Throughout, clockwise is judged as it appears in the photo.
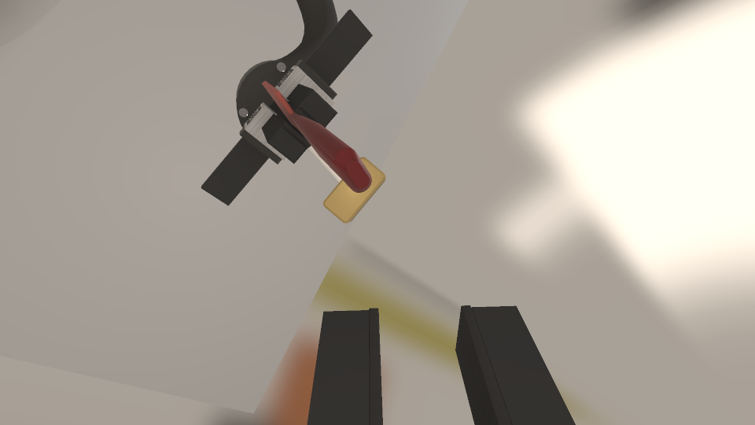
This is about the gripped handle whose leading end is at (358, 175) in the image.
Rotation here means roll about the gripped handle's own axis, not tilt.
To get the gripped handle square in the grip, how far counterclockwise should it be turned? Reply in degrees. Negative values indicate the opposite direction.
13
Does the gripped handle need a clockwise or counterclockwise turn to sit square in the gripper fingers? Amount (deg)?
counterclockwise, 13 degrees
